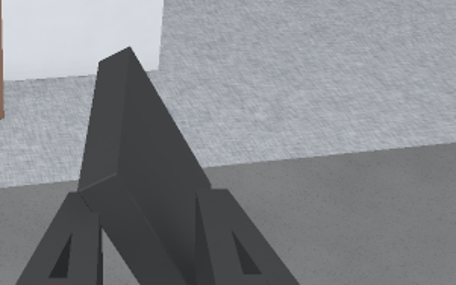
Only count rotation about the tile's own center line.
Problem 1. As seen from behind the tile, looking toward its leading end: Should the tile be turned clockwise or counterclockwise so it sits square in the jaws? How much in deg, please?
Clockwise, 28°

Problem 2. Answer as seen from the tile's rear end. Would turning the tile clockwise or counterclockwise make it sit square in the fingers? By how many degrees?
Clockwise, 28°

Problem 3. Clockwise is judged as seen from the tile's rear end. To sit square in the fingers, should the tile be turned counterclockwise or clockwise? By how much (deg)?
Clockwise, 28°

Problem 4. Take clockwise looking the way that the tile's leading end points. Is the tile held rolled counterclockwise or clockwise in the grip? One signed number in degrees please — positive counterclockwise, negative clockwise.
+28
